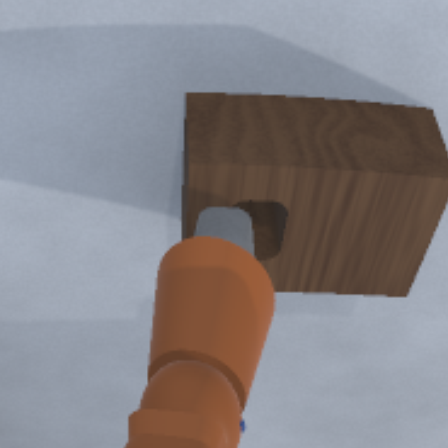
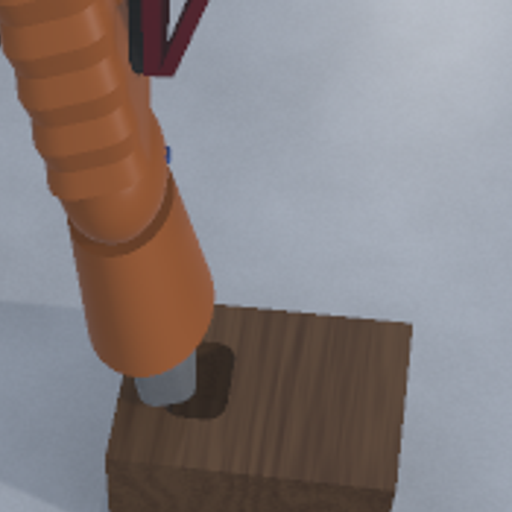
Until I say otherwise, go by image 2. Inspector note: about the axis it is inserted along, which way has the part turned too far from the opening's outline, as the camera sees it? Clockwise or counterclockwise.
counterclockwise

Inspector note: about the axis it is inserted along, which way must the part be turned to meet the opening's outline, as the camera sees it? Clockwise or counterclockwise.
clockwise

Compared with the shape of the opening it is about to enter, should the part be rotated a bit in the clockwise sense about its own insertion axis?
Yes

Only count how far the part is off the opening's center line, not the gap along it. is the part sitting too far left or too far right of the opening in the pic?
too far left

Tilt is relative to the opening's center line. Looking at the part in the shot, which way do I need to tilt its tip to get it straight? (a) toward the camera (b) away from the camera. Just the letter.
b

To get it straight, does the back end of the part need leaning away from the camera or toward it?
Toward the camera

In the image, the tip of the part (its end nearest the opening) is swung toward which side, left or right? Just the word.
right

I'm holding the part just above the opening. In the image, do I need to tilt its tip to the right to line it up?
No

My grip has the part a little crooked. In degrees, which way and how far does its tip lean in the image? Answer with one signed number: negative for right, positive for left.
-11°
